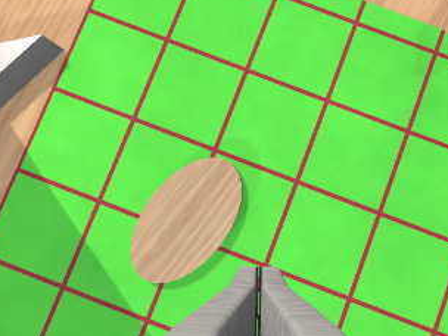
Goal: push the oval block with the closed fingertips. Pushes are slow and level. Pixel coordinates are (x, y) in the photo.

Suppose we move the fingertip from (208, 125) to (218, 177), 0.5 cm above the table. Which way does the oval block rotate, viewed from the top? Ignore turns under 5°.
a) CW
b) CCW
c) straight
a
